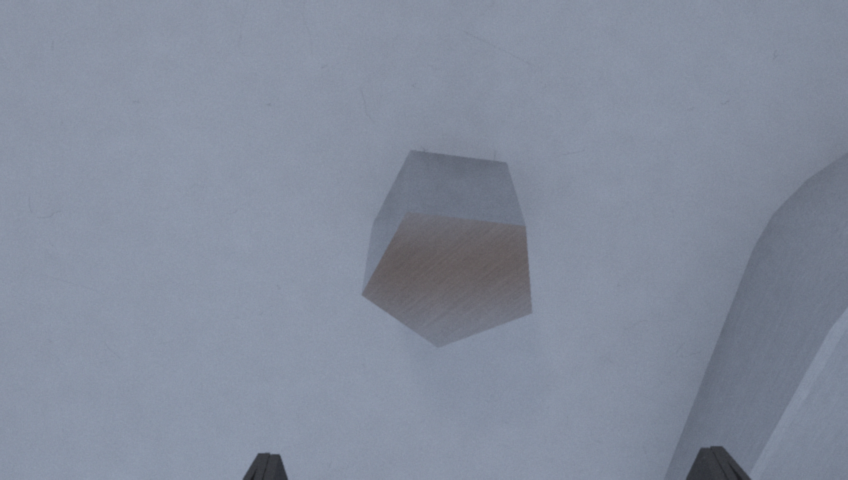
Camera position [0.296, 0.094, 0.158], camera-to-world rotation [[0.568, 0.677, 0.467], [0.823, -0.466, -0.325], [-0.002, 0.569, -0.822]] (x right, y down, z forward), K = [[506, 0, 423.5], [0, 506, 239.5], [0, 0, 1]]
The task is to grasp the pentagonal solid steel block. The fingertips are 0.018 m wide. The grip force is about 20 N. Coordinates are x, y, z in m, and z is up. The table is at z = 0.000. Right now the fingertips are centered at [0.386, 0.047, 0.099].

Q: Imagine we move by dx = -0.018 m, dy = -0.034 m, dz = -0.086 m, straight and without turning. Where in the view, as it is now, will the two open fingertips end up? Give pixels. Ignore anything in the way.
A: [236, 252] and [470, 247]

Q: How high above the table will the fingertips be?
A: 0.013 m

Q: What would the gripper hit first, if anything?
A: The pentagonal solid steel block

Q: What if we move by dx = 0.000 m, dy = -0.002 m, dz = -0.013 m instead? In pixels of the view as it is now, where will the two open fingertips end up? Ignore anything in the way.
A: [294, 427] and [655, 422]

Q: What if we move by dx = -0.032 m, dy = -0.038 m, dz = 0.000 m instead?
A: [43, 462] and [449, 456]

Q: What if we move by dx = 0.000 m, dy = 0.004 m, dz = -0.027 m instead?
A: [323, 370] and [656, 364]
